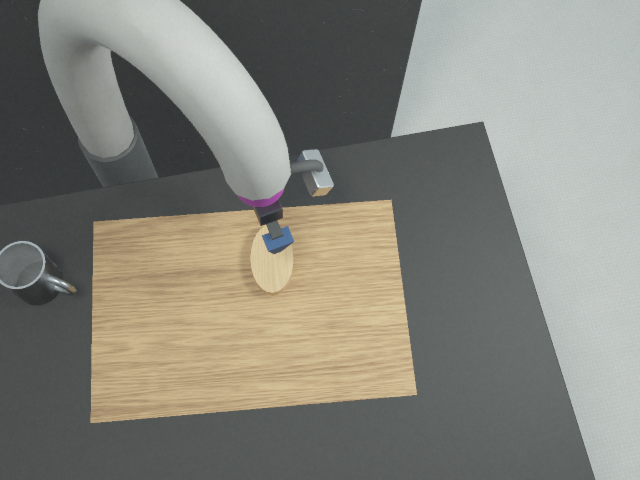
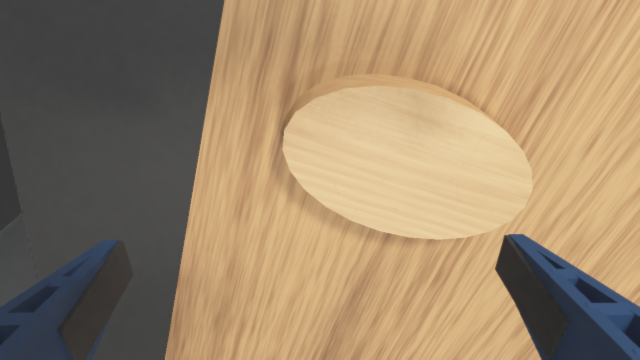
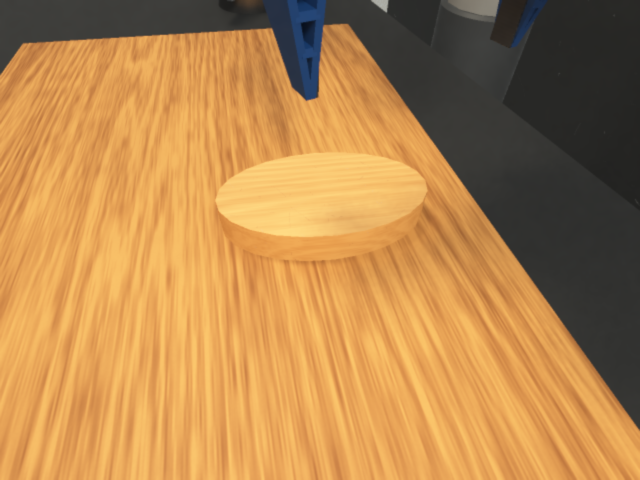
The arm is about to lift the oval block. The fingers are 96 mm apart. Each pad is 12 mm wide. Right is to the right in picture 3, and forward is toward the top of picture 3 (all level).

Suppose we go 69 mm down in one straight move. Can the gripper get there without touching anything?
No.
